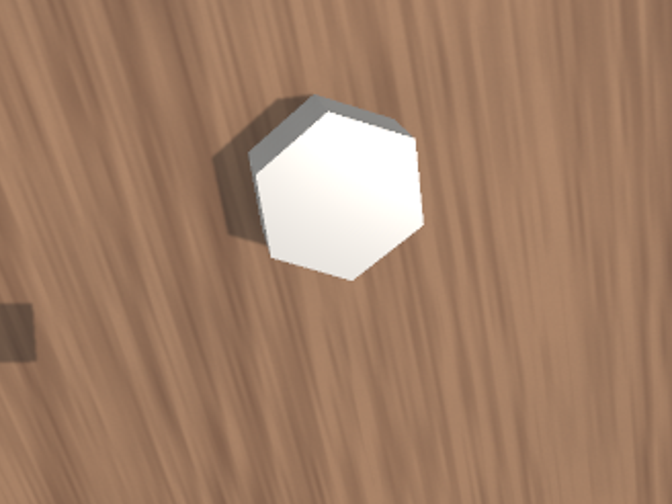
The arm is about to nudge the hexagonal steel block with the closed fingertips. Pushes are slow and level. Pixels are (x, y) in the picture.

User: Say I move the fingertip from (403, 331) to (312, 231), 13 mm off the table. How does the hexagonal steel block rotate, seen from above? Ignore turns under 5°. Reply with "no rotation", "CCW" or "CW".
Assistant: CW
